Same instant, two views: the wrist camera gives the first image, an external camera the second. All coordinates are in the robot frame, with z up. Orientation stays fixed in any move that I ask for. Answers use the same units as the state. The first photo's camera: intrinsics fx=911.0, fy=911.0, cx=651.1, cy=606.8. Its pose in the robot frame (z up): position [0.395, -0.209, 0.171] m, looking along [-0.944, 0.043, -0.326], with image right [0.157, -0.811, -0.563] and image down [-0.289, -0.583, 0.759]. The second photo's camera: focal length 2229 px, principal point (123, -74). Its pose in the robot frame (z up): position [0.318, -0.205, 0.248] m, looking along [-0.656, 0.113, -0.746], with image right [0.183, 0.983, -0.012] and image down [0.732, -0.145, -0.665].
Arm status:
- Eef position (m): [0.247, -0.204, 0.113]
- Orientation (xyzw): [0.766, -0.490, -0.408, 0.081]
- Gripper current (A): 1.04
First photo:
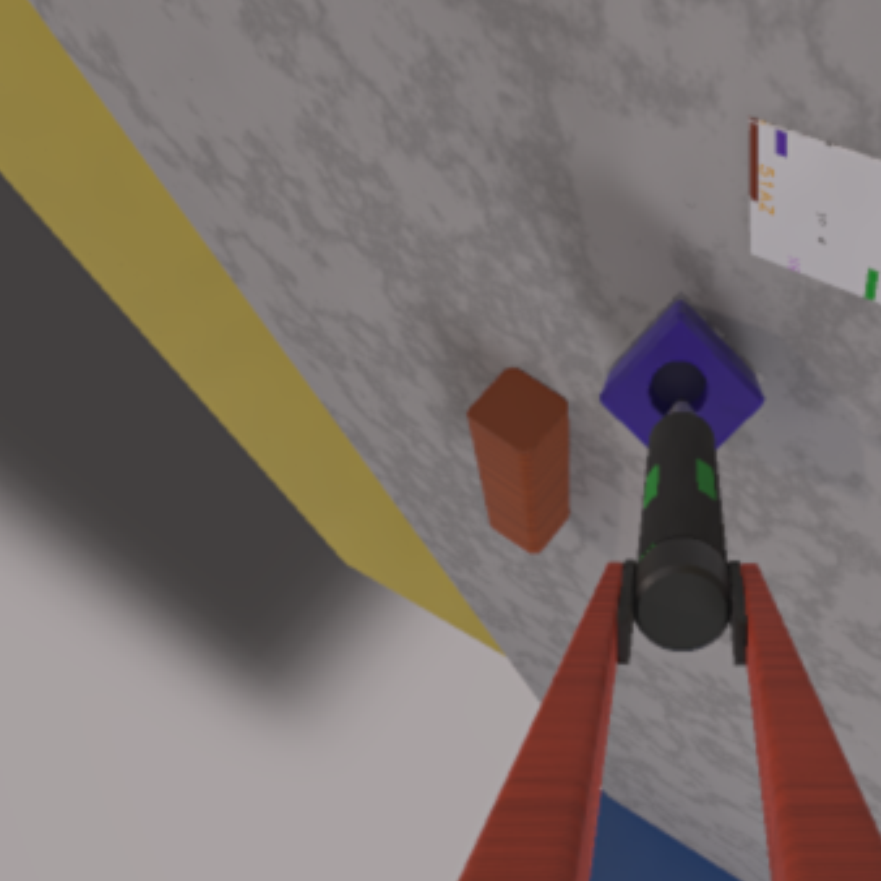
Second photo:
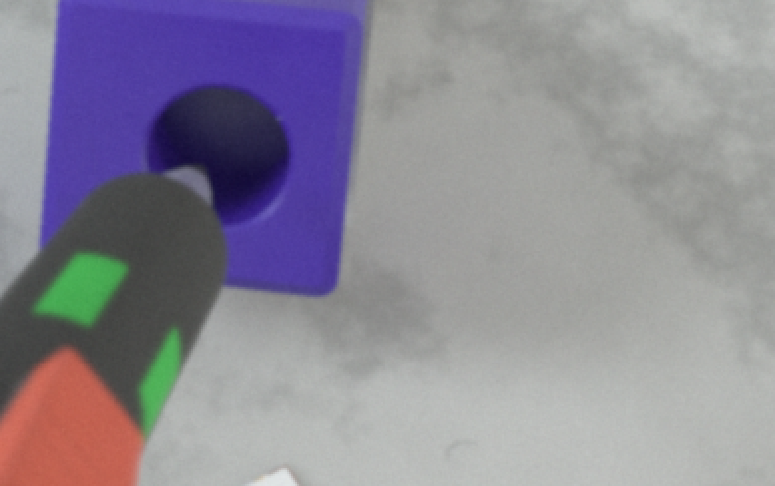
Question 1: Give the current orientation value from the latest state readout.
[0.766, -0.490, -0.408, 0.081]

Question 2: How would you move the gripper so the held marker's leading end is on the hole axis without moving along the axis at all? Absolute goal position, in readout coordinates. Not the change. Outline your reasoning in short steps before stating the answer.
Now at [0.247, -0.204, 0.113]
Move by [0.001, 0.001, 0.000]
x: 0.247 + 0.001 = 0.248
y: -0.204 + 0.001 = -0.203
z: 0.113 + 0.000 = 0.113
So: [0.248, -0.203, 0.113]
